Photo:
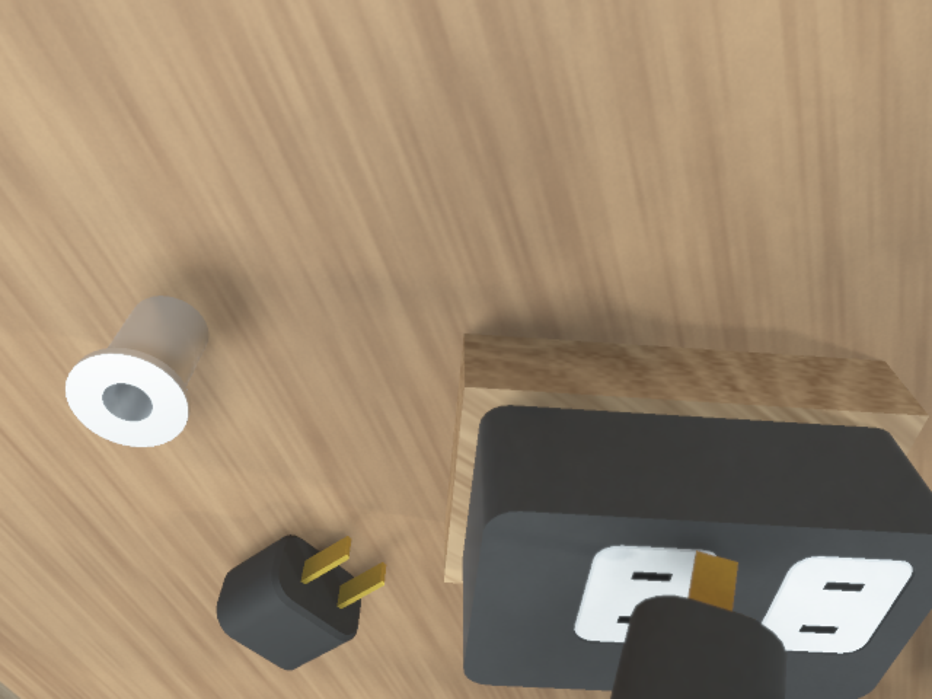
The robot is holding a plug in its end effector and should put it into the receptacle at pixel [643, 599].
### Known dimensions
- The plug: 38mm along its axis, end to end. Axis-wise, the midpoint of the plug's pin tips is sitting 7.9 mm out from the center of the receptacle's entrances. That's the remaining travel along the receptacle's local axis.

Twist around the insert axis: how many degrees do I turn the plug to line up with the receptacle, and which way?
5°, clockwise
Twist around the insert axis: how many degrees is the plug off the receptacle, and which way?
5°, counterclockwise
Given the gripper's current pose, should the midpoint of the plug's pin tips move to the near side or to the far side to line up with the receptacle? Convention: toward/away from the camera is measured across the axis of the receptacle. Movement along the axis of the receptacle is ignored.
far side
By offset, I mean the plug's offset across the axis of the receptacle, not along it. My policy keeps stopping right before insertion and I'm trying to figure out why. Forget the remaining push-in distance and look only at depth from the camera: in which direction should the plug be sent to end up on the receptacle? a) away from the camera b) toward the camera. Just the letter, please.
a
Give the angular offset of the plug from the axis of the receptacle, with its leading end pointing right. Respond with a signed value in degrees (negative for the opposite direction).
20
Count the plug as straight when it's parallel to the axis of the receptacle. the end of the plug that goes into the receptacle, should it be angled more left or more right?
left
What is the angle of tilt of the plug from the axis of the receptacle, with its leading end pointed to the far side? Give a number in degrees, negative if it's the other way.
8
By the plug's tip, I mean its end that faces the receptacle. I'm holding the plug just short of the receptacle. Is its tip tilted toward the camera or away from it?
Away from the camera.
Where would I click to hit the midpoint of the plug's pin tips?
[708, 584]
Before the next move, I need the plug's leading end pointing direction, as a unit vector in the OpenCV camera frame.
[0.38, -0.53, 0.76]
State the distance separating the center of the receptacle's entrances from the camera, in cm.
14.7 cm
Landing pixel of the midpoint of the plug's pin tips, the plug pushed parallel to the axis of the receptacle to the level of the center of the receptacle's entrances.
[696, 545]
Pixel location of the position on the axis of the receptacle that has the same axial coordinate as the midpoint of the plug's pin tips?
[653, 637]
